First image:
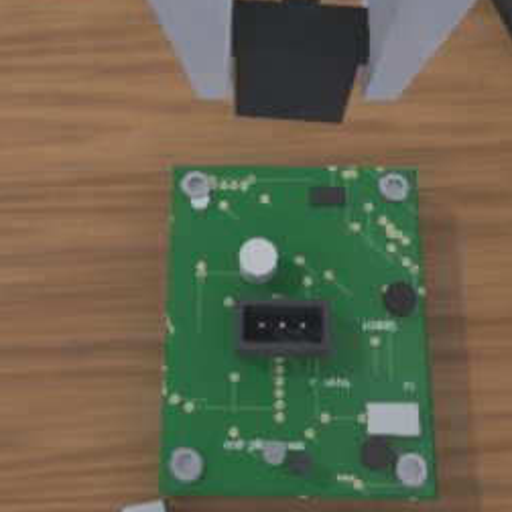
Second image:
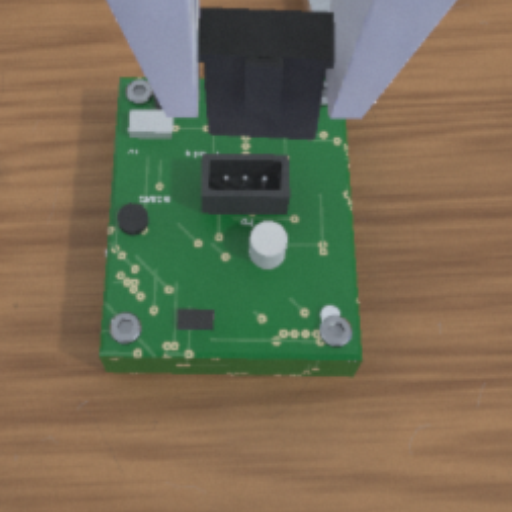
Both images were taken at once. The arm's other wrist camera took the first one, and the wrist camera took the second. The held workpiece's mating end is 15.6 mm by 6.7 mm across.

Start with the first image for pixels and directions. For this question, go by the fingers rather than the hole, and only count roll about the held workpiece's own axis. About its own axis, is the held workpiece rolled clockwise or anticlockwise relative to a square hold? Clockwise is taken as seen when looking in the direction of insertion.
Clockwise
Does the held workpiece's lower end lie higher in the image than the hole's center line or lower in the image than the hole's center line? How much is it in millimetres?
20.9 mm higher
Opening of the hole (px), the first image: x=282, y=323
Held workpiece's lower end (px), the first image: x=289, y=99
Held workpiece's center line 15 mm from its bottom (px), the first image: x=296, y=52
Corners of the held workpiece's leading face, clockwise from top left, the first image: x=237, y=75, x=343, y=82, x=342, y=124, x=234, y=116
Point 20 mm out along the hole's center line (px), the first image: x=285, y=303
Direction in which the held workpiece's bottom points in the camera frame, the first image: [0.01, 0.41, 0.91]
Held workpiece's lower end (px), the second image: x=262, y=118
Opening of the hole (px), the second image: x=245, y=175
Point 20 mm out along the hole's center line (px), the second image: x=247, y=131
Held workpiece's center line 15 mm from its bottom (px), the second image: x=264, y=62
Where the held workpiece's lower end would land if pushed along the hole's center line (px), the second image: x=249, y=266
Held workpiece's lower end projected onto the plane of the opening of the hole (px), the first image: x=278, y=222
